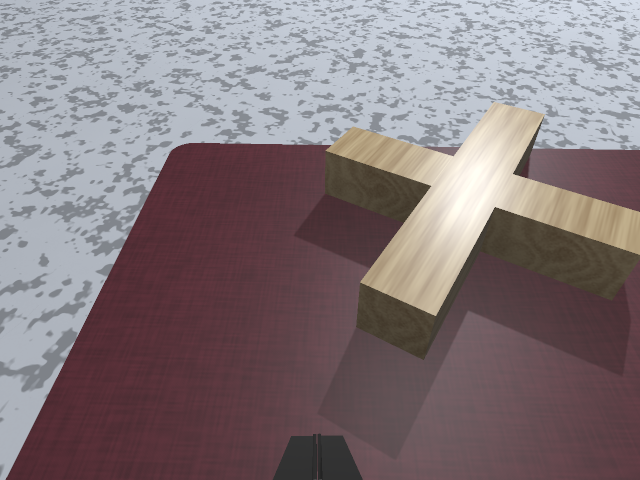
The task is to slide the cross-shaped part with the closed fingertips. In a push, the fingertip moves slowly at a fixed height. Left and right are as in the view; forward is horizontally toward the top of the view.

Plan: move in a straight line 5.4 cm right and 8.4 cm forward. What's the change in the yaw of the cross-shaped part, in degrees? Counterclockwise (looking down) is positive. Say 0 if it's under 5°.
0
